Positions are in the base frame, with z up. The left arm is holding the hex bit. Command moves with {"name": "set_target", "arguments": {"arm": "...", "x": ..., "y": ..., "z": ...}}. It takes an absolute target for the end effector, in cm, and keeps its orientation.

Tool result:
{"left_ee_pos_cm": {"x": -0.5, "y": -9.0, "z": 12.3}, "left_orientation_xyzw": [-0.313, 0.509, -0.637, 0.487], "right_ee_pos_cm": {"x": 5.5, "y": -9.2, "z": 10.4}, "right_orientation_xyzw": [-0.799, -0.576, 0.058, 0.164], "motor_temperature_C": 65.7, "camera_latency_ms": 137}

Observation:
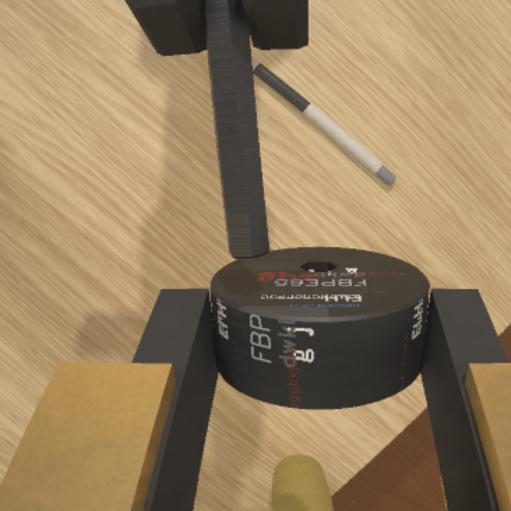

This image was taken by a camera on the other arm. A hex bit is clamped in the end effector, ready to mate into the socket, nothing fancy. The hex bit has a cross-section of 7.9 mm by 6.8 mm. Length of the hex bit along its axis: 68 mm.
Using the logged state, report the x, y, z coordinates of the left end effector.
{"x": -0.5, "y": -9.0, "z": 12.3}
